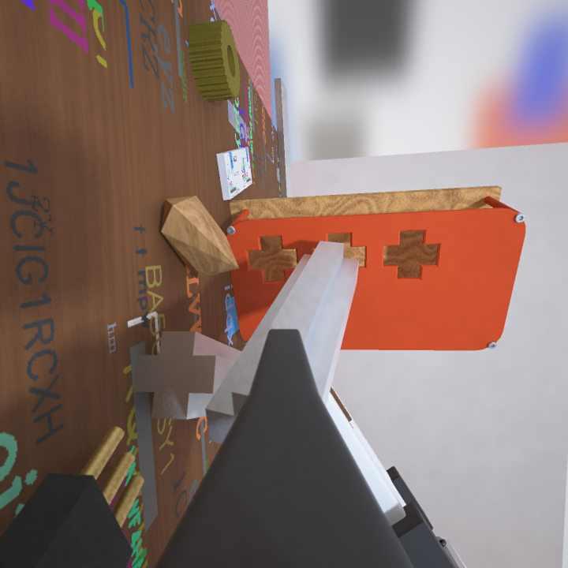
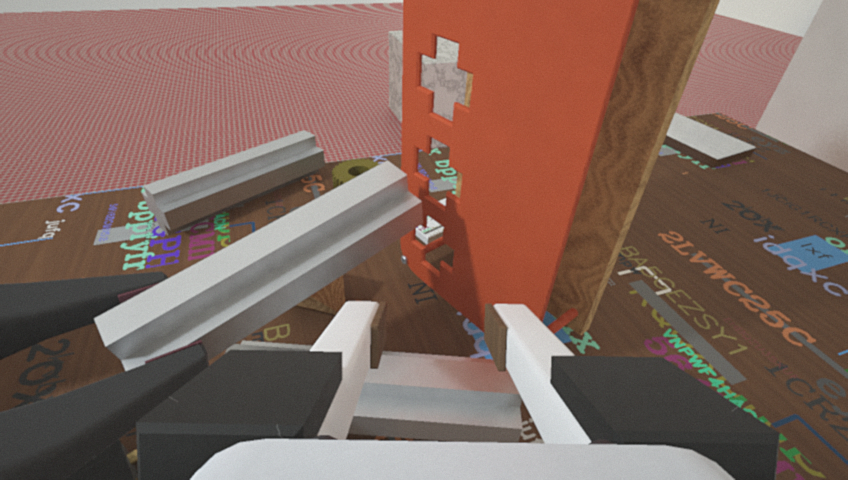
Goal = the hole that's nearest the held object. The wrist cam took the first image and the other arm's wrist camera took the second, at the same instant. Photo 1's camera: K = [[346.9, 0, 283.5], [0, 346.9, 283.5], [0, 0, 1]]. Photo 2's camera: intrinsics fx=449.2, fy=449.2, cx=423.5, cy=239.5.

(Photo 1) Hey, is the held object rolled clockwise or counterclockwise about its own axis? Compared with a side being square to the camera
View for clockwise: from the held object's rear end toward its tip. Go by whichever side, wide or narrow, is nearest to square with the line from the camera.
counterclockwise

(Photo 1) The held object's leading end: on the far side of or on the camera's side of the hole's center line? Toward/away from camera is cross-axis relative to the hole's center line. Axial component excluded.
camera's side

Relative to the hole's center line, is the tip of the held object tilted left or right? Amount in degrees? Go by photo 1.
right, 9.8°

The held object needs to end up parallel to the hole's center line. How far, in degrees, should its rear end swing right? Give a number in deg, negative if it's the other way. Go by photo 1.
+9.8

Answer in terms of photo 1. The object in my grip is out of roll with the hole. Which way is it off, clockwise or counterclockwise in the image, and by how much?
Clockwise, by 4.7°.

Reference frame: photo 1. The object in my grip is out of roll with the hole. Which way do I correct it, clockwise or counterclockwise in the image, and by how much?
Counterclockwise, by 4.7°.
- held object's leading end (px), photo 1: (330, 267)
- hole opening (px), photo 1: (339, 258)
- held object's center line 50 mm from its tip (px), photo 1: (311, 311)
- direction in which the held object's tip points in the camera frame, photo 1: [0.29, -0.44, 0.85]
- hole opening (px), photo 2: (436, 173)
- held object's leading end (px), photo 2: (399, 194)
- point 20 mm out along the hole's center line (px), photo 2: (402, 186)
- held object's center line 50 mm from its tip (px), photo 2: (305, 250)
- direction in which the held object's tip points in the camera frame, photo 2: [0.76, -0.50, 0.42]
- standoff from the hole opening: 19.7 mm
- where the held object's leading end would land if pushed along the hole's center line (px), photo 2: (432, 181)
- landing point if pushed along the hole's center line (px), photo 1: (330, 255)

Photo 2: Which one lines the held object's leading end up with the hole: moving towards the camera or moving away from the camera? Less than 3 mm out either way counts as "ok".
towards

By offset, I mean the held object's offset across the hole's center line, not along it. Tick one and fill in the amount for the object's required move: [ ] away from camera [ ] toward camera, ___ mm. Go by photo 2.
Toward camera, 5.1 mm

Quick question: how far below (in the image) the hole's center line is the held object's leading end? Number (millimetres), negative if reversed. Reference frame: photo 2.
+2.9

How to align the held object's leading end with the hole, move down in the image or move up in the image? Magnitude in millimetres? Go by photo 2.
up, 2.9 mm
